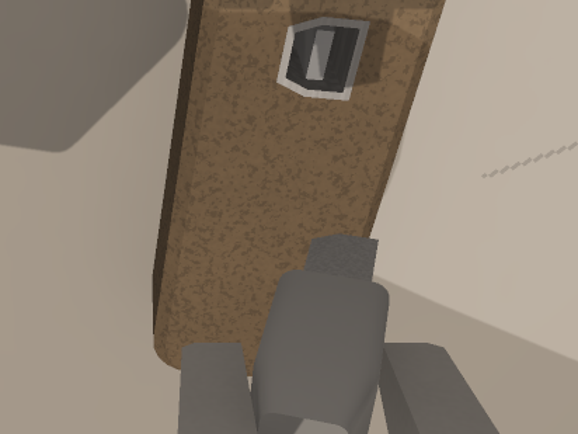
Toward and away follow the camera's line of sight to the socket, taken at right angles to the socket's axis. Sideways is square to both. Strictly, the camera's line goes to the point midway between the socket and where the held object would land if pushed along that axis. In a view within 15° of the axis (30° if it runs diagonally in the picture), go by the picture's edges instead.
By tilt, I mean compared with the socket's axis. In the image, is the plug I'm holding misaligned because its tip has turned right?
Yes

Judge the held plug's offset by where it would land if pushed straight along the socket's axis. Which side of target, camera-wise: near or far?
Far.

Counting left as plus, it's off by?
5 mm

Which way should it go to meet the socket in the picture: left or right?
Right

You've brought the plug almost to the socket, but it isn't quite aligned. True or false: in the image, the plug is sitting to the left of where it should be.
True

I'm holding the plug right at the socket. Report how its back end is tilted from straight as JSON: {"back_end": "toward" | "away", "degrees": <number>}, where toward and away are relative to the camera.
{"back_end": "toward", "degrees": 9}

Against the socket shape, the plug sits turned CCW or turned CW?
CCW

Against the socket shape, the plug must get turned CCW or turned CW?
CW

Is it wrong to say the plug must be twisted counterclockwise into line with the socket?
Yes
